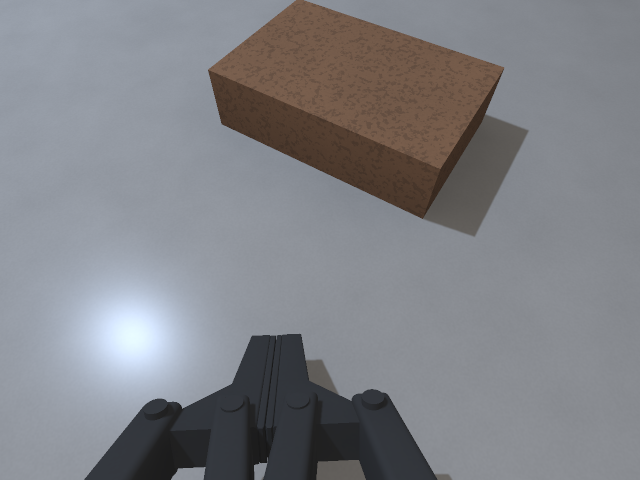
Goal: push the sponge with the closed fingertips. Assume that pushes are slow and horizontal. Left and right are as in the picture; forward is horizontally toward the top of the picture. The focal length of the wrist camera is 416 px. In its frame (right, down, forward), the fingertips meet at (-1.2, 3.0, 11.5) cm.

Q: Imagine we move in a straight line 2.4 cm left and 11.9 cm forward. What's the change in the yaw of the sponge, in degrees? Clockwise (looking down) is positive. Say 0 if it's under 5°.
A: 23
